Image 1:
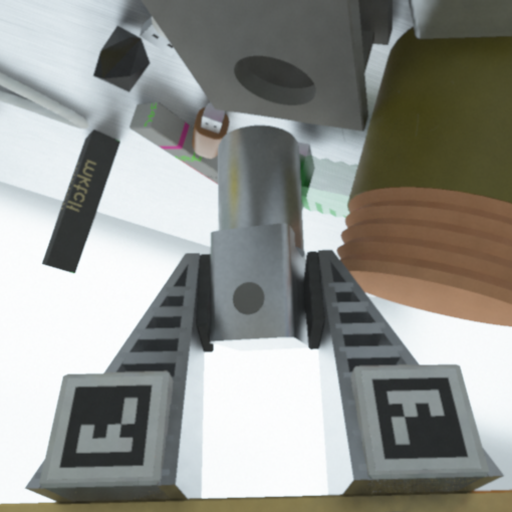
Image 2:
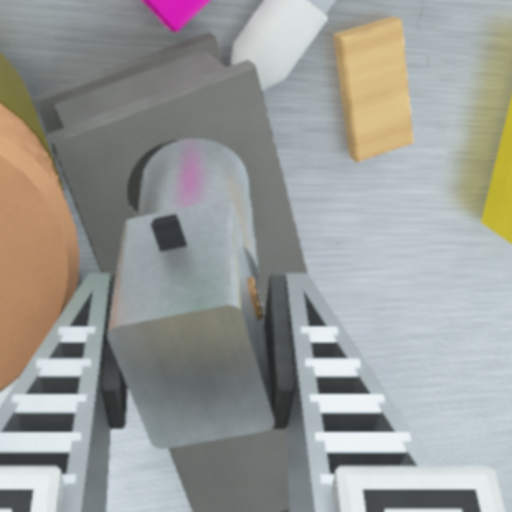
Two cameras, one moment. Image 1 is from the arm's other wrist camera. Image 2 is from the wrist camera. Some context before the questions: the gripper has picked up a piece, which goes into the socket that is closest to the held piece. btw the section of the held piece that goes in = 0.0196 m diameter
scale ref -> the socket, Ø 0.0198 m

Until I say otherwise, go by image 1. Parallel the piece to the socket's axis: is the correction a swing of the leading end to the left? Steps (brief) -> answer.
Leading end at (258, 146)
30 mm back along its center line: (261, 265)
If it were straight, that would be at (222, 264)
The difference has a component of 36.8 px to the right
At about 4.34 px/mm, that's 36.8 / 4.34 = 8.5 mm
Its tail end leans asin(8.5 / 30) = 16° that way, so its leading end points to the left
Answer: No
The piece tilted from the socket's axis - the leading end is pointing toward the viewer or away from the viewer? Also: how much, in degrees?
Away, 10°
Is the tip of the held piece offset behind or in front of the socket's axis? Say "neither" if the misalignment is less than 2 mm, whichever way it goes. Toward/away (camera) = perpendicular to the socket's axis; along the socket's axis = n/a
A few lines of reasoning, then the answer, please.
Image 1: leading end at (258, 146), socket at (274, 82)
Image 2: leading end at (195, 182), socket at (175, 186)
Let g be the gap along the axis, d the offset away from image 1's camera, and s the offset to the right in image 1
s ≈ 0.7 mm
In image 1 it looks 14.8 mm out along the axis: 0.88 g + 0.47 d = 14.8
In image 2 it looks 1.6 mm out along the axis: 0.49 g - 0.69 d - 0.53 s = 1.6
Solving: g = 13.3 mm, d = 6.6 mm
Answer: Behind
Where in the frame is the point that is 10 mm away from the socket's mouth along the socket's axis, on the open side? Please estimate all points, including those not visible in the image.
(262, 122)
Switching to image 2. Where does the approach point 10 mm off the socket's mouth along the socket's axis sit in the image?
(189, 207)
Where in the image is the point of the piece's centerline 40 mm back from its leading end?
(194, 337)
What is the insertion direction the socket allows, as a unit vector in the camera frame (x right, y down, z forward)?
[-0.30, -0.32, 0.90]
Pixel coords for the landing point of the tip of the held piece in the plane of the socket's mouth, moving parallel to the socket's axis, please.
(175, 155)
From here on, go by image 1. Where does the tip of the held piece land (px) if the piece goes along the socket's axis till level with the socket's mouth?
(273, 96)
